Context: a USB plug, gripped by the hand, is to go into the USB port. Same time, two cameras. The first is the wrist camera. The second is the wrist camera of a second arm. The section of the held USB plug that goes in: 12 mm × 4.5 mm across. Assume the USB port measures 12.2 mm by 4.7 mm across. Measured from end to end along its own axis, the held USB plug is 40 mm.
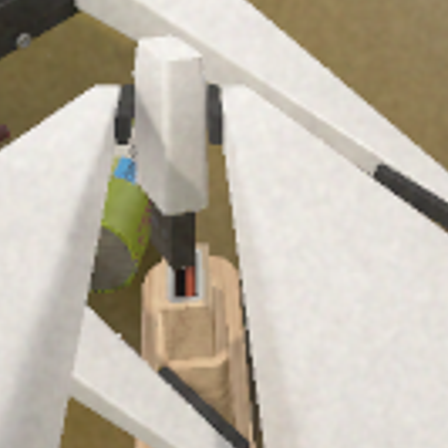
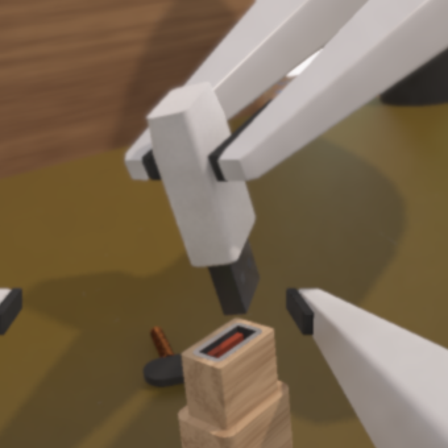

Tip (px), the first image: (172, 253)
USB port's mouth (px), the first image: (185, 274)
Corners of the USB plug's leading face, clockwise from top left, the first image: (149, 241), (171, 237), (195, 266), (172, 271)
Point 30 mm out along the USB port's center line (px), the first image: (169, 145)
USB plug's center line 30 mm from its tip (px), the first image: (169, 101)
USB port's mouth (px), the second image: (228, 341)
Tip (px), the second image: (242, 296)
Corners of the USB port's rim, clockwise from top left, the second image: (198, 352), (237, 325), (257, 331), (217, 359)
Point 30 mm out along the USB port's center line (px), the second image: (213, 191)
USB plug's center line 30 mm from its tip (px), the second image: (196, 153)
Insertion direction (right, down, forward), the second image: [0.12, 0.95, 0.30]
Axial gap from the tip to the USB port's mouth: 8.3 mm
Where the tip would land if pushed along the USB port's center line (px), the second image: (246, 336)
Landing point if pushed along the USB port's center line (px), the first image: (176, 288)
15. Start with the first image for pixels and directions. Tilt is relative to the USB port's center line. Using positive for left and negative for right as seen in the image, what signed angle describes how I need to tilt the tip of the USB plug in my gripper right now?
-5.7°
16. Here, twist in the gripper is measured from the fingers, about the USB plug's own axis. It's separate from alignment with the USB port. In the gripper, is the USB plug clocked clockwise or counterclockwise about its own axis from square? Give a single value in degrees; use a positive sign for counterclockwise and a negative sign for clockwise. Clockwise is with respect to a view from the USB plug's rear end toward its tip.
21.5
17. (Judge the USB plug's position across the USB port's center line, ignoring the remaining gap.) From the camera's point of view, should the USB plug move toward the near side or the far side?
Toward the far side.
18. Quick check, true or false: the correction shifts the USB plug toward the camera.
False
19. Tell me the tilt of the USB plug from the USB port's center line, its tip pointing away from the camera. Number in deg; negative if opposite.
-11.2
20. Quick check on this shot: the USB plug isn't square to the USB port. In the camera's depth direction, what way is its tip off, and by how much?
Toward the camera, 11.2°
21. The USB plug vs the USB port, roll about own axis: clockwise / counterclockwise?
Counterclockwise
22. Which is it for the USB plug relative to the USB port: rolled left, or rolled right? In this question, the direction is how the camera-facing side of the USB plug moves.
Right
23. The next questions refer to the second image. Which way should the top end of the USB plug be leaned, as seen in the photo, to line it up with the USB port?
Right
